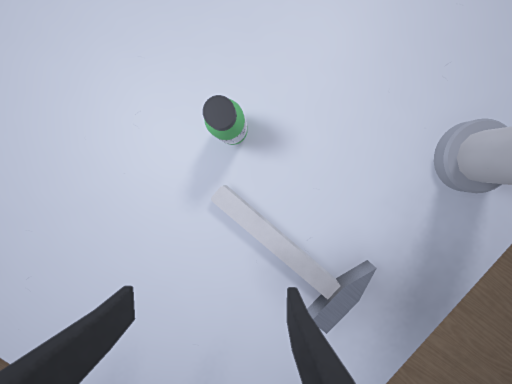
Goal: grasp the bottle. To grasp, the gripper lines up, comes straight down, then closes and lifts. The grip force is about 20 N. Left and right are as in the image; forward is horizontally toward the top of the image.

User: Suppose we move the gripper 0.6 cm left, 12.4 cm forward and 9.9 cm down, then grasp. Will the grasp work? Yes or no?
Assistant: Yes

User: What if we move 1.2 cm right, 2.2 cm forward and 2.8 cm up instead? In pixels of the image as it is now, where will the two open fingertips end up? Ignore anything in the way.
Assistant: (128, 292) and (319, 294)

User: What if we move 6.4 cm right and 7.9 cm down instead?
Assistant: (246, 255) and (346, 256)

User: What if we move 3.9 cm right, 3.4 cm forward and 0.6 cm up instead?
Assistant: (194, 254) and (359, 255)

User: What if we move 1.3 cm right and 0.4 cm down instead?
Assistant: (158, 299) and (307, 301)

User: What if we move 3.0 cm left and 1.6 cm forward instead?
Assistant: (82, 278) and (235, 279)

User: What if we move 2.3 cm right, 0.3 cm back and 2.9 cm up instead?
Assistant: (150, 343) and (340, 345)

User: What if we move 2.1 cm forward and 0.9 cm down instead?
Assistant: (139, 264) and (285, 265)

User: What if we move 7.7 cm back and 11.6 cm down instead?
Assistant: (190, 309) and (274, 310)
